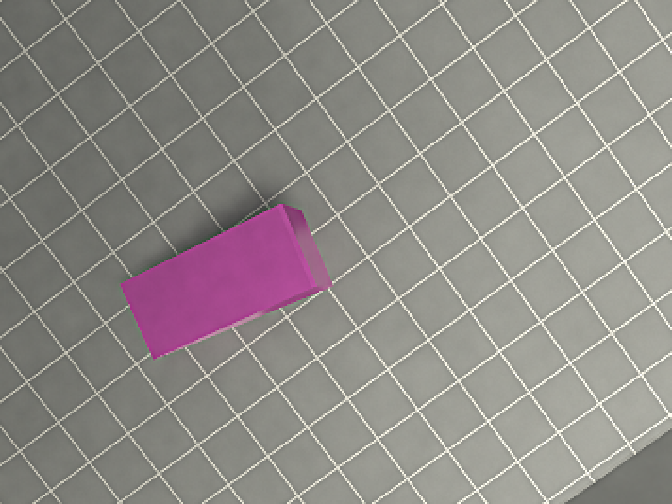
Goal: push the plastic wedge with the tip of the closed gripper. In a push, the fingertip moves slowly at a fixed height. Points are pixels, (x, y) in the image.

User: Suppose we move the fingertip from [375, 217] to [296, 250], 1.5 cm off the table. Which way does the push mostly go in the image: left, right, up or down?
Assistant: left

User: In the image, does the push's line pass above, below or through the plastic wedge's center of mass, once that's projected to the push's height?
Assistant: Through it

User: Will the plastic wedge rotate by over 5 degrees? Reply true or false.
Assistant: false
